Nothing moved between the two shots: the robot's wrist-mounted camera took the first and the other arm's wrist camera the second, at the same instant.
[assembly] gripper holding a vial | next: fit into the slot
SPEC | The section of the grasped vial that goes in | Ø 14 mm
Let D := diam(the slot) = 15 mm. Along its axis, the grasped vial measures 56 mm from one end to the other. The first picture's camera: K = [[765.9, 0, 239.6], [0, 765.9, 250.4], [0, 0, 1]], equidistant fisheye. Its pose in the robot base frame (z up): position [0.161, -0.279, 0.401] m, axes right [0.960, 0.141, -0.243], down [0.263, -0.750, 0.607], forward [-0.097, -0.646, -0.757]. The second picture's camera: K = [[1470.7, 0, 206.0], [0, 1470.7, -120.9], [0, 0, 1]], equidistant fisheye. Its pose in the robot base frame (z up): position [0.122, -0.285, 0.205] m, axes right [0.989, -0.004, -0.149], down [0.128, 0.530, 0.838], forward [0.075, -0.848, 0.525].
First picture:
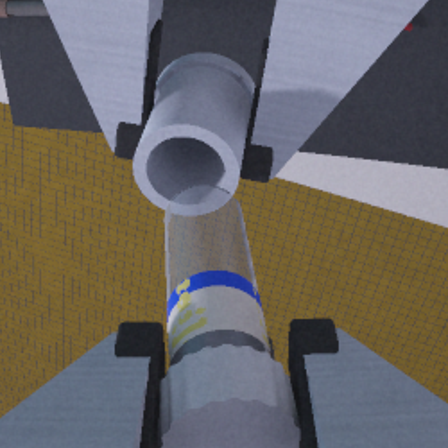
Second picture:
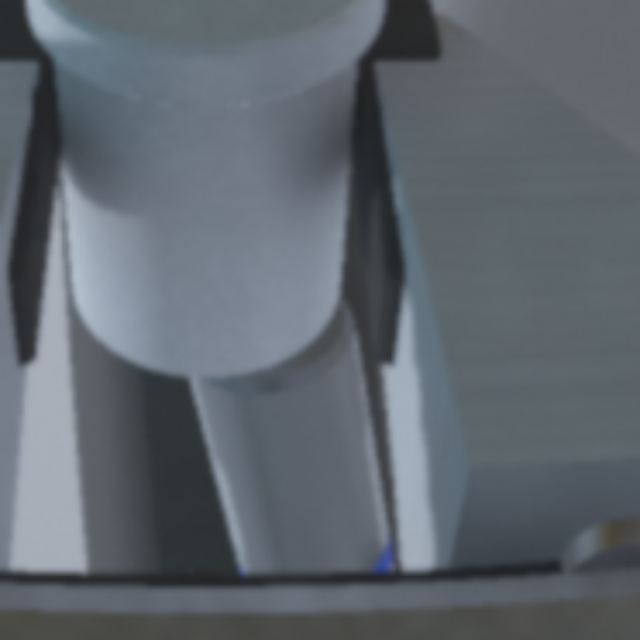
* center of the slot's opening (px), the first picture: (185, 171)
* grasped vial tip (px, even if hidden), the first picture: (203, 216)
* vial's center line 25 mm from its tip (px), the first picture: (213, 299)
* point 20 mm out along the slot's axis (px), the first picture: (167, 235)
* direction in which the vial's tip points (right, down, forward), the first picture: [-0.10, -0.54, 0.83]
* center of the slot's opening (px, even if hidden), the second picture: (206, 277)
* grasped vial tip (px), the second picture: (267, 326)
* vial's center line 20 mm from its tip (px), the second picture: (301, 488)
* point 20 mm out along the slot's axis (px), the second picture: (206, 440)
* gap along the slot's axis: 8.8 mm
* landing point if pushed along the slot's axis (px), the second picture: (269, 249)
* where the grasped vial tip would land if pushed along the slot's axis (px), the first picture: (209, 189)
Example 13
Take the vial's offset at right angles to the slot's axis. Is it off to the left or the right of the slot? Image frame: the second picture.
right
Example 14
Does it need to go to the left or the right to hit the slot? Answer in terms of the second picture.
left
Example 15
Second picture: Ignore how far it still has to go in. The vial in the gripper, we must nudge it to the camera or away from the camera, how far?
To the camera, 3.2 mm.
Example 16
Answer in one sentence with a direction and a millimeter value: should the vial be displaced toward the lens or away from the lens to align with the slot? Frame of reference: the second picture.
It should be displaced 3.2 mm toward the lens.
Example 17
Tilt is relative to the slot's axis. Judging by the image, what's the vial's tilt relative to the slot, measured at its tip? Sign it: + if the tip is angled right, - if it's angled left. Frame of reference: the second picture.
-10°
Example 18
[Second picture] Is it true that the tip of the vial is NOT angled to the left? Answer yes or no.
no
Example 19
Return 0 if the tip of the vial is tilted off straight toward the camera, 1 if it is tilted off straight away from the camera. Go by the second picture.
1
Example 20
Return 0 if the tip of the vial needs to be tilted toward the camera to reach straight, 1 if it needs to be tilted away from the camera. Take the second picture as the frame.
0
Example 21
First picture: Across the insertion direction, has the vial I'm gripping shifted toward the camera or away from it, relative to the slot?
It has shifted away from the camera.
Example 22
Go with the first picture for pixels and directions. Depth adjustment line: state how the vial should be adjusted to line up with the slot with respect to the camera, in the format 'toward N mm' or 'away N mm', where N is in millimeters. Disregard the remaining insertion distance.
toward 2.6 mm
